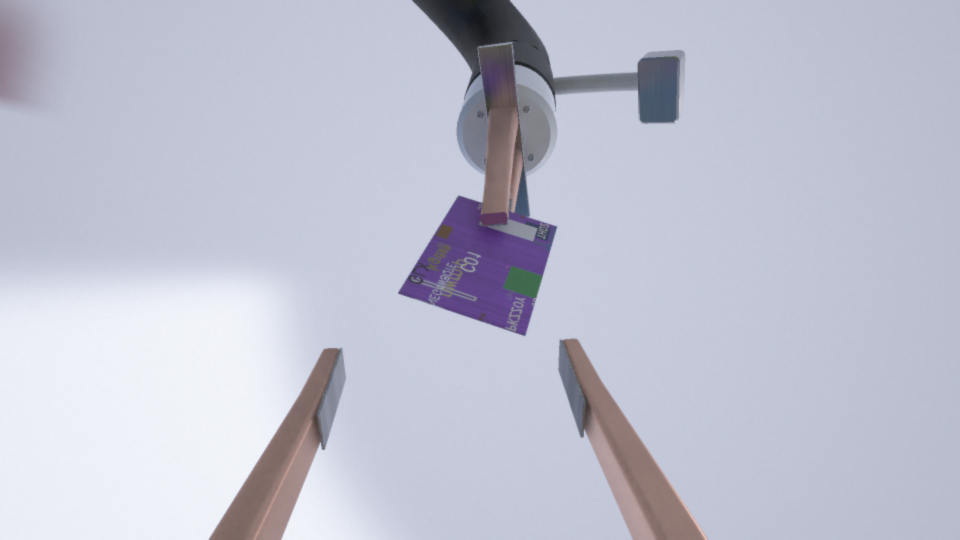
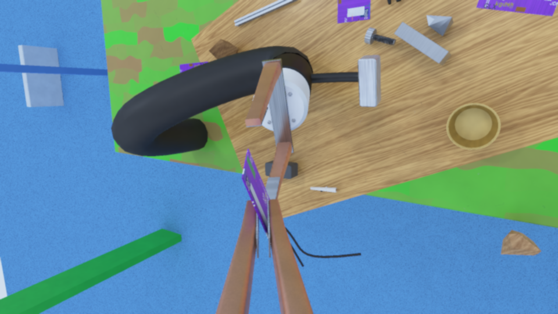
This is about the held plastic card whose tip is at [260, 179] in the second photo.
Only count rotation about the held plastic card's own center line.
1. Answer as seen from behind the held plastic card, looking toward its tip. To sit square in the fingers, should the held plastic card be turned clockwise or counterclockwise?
clockwise
